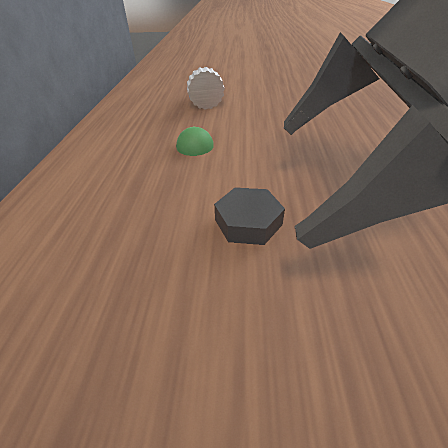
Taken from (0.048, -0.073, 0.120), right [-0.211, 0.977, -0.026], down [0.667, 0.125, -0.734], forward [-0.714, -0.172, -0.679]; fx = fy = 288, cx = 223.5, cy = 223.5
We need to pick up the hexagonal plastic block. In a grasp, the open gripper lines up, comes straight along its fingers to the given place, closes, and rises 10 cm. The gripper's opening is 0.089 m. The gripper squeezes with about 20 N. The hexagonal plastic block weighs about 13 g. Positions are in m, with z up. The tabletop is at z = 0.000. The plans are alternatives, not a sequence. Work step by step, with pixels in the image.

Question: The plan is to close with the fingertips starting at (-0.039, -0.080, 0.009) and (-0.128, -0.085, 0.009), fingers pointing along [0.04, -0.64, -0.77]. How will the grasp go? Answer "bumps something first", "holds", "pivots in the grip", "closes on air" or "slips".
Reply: Open fingertips: (253, 270) and (263, 170)
Their height above the table: 0.009 m
Way in: clear.
The fingers overlap it by 0.008 m from their tips.
Width at the pads: 0.035 m
Once gripped, the pads press on it head-on.
Weight: about 13 g
Center of mass: (248, 214)
The pads can hold that.
Answer: holds

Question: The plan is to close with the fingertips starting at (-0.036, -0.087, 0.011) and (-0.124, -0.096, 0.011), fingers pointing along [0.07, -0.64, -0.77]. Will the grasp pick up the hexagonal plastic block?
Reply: Open fingertips: (239, 270) and (247, 169)
Their height above the table: 0.011 m
Way in: clear.
The fingers overlap it by 0.006 m from their tips.
Width at the pads: 0.035 m
Once gripped, the pads press on it head-on.
Weight: about 13 g
Center of mass: (248, 214)
The pads can hold that.
Answer: Yes.

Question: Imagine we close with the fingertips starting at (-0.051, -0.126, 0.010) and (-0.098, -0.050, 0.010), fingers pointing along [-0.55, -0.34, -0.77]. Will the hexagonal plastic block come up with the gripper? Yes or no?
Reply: Open fingertips: (172, 238) and (316, 201)
Their height above the table: 0.010 m
Way in: clear.
The fingers overlap it by 0.007 m from their tips.
Width at the pads: 0.035 m
Once gripped, the pads press on it head-on.
Weight: about 13 g
Center of mass: (248, 214)
The pads can hold that.
Answer: Yes
